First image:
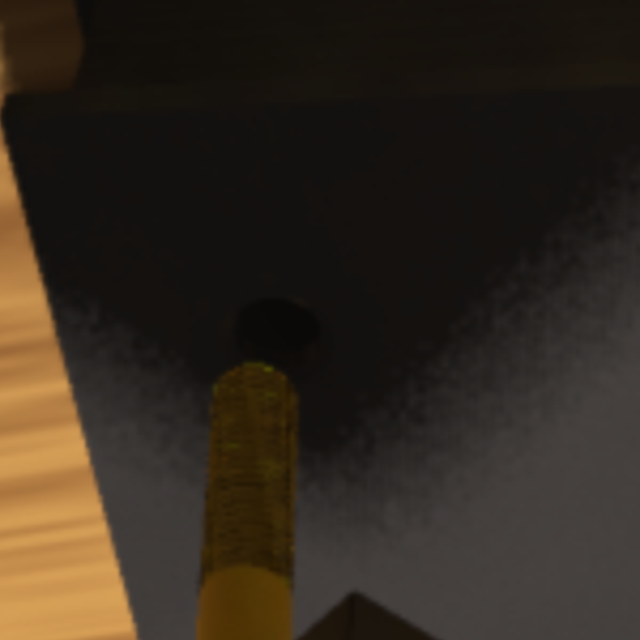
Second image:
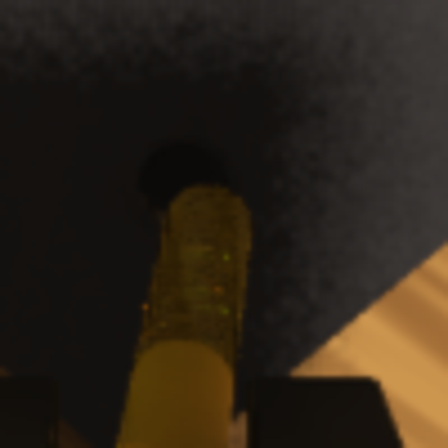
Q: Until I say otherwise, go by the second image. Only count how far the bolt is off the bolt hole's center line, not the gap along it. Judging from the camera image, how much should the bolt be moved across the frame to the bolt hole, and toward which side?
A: 2 mm toward the left

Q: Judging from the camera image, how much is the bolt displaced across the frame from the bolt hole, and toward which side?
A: 2 mm toward the right

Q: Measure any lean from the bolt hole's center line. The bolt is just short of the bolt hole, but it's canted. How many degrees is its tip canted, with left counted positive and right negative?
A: -5°
